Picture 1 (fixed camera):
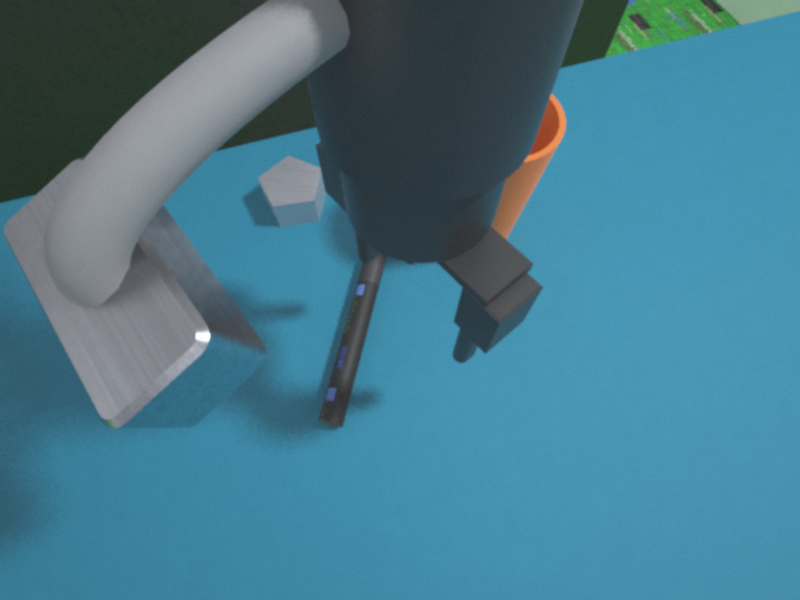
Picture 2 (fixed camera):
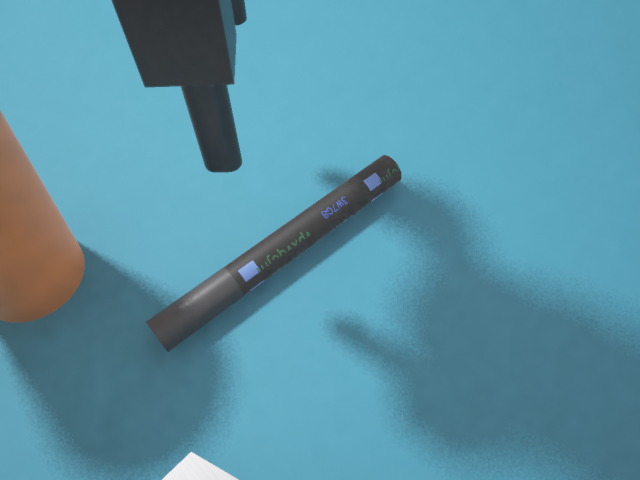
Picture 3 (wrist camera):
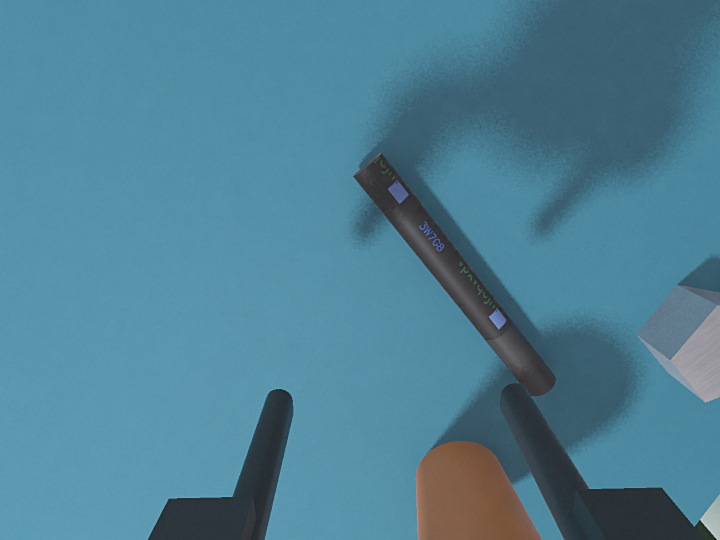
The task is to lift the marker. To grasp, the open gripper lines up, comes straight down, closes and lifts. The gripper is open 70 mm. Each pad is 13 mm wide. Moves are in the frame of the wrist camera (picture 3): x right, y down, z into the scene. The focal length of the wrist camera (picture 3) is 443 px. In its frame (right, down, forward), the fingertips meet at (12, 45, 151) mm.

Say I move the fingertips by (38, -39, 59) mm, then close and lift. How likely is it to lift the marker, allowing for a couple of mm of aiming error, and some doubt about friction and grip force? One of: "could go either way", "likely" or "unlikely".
could go either way

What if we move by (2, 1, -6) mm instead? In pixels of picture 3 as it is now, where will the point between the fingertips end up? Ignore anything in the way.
(403, 410)

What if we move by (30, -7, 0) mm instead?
(482, 381)
